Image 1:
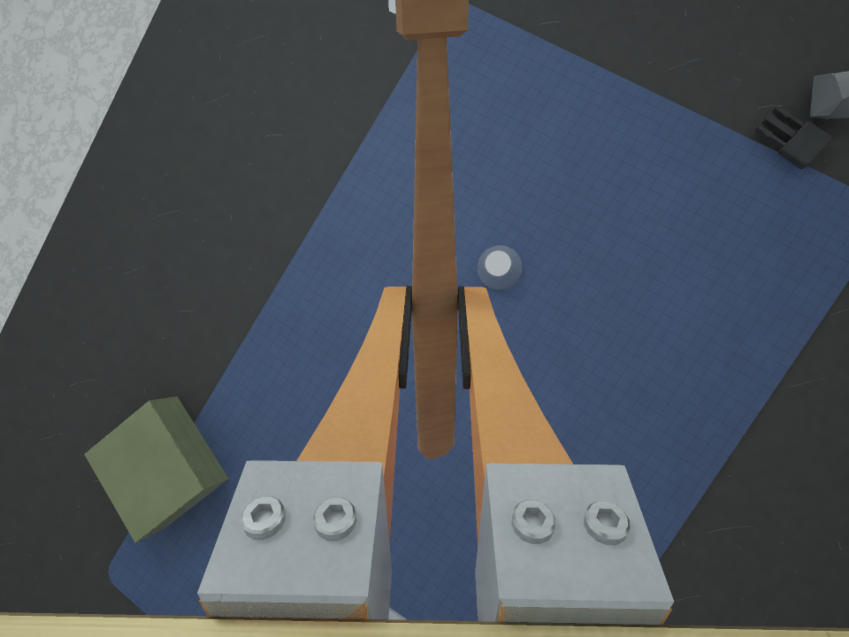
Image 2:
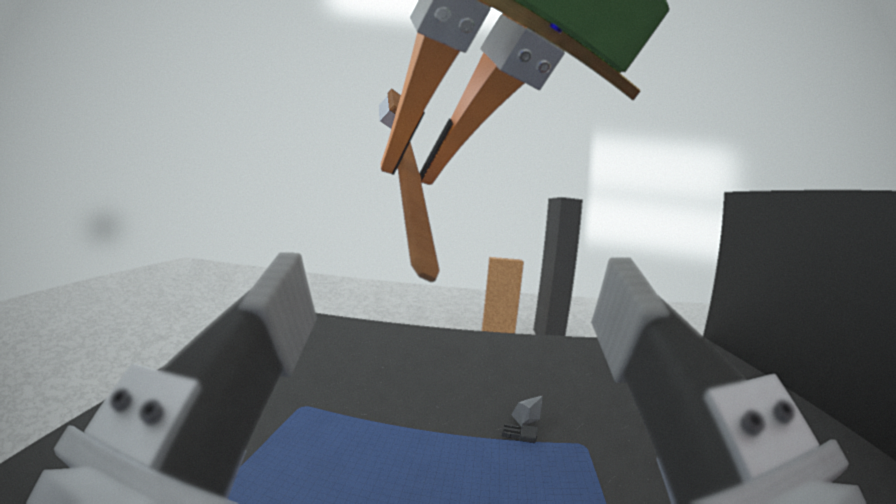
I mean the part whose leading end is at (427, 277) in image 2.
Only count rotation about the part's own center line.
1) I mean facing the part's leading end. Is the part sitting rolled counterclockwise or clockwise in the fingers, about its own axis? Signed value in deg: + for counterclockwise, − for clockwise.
-18
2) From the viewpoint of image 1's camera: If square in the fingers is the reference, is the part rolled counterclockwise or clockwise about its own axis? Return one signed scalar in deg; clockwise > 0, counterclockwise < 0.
-18
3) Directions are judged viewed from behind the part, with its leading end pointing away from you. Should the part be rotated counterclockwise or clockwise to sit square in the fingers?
Clockwise
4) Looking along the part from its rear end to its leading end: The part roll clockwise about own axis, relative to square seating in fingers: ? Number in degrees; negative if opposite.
-18
